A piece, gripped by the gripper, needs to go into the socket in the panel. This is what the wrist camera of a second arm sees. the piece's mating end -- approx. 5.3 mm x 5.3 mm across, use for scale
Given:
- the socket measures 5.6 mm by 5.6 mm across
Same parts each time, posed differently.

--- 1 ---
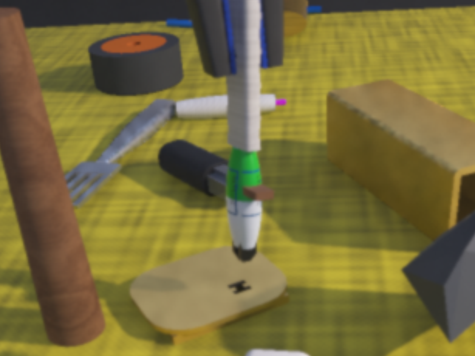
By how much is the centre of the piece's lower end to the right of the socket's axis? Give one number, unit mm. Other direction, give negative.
2.2
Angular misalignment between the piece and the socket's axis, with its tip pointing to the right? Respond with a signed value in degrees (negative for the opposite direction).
-4.3

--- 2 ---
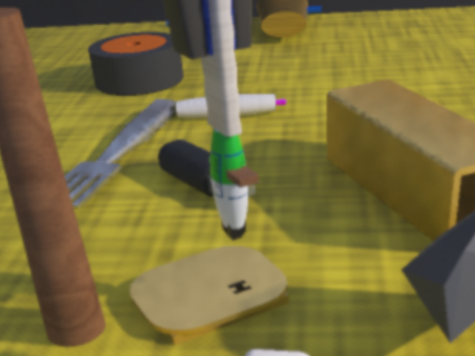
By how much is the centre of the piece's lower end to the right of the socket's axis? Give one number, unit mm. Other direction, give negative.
0.0
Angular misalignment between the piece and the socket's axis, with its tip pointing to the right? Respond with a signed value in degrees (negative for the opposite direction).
0.0

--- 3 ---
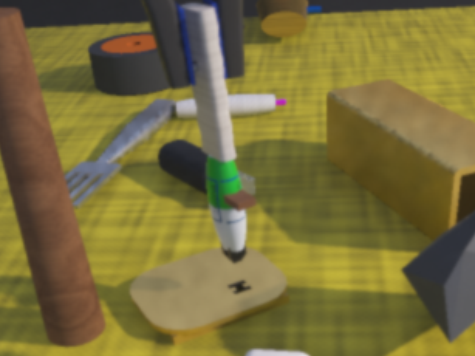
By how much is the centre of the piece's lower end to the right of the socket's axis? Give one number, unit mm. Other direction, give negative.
-0.4
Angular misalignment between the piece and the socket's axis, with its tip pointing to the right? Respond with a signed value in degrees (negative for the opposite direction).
2.9

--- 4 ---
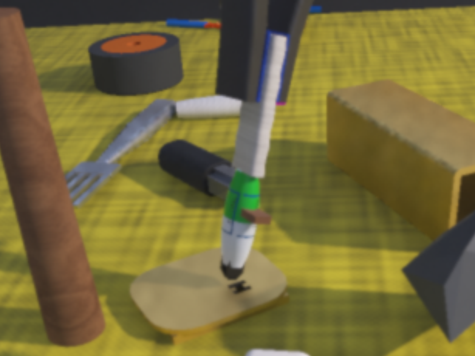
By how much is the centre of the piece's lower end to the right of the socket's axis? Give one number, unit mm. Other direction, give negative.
-2.5
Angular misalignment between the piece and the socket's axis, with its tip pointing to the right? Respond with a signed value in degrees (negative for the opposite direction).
-14.0

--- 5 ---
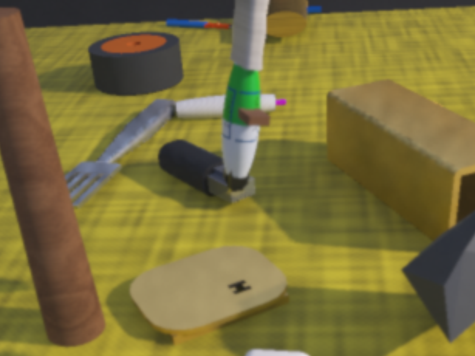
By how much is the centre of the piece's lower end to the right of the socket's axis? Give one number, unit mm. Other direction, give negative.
1.3
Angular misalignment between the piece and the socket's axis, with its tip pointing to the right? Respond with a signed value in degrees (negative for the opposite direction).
-9.6

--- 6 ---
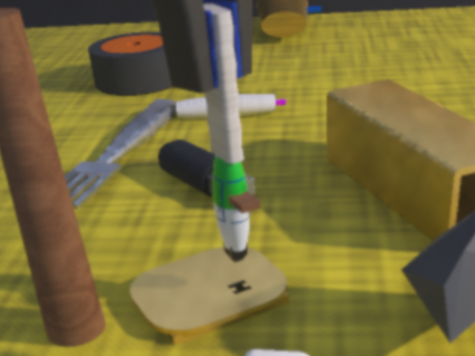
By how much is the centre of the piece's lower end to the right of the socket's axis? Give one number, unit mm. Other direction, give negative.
-0.1
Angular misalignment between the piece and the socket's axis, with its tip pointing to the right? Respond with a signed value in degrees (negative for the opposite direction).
0.0

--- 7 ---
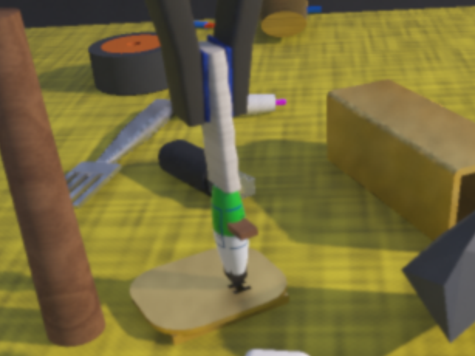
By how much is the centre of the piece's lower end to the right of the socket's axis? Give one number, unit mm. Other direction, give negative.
-0.7
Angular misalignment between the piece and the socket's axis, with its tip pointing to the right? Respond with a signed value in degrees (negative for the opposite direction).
1.4

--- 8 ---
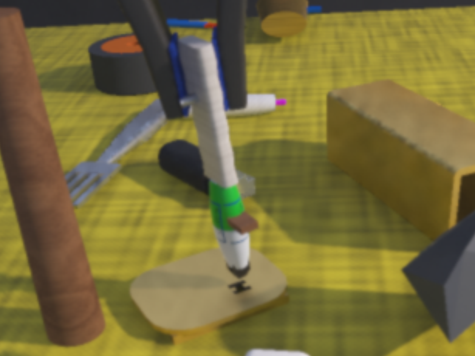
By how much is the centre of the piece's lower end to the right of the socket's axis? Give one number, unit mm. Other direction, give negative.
0.5
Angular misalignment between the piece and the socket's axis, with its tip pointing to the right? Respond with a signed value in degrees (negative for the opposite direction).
4.8
